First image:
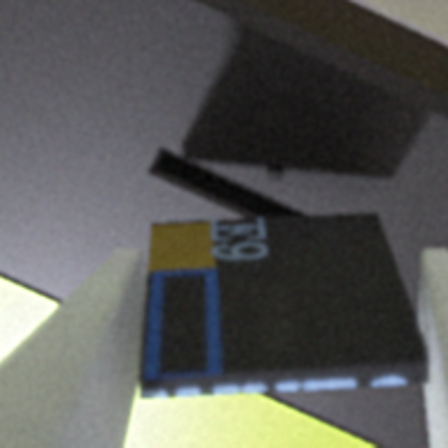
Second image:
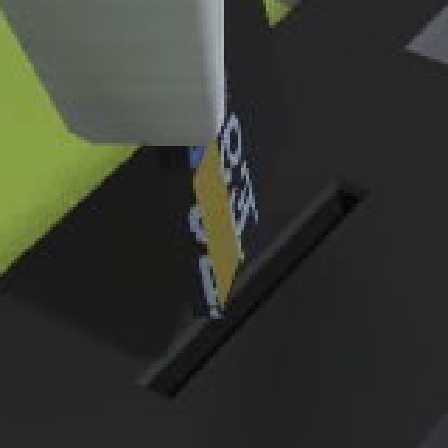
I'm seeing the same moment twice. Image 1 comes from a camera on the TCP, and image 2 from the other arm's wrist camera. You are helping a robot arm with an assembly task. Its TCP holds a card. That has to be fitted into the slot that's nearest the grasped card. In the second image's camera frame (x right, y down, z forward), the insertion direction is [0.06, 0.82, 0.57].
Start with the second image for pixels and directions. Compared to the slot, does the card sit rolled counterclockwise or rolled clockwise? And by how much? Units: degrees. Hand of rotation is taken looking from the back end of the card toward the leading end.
26° counterclockwise

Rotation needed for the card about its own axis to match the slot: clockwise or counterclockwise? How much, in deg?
26° clockwise

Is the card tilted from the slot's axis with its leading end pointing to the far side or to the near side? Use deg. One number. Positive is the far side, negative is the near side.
-7

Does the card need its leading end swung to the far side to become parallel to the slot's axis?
Yes
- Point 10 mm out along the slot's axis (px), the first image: (252, 249)
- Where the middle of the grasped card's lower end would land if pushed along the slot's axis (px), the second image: (254, 272)
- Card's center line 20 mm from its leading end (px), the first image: (277, 313)

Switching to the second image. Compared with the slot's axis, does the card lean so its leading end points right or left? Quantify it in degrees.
1° right

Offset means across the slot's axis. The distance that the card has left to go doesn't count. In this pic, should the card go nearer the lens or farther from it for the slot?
Nearer

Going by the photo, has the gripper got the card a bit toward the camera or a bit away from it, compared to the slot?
A bit away from the camera, 1 mm.
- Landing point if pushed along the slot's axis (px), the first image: (268, 203)
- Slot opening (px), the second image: (258, 282)
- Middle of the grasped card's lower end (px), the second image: (244, 217)
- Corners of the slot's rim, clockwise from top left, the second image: (337, 183), (361, 192), (170, 392), (144, 380)
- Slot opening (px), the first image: (258, 207)
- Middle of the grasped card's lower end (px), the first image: (265, 226)
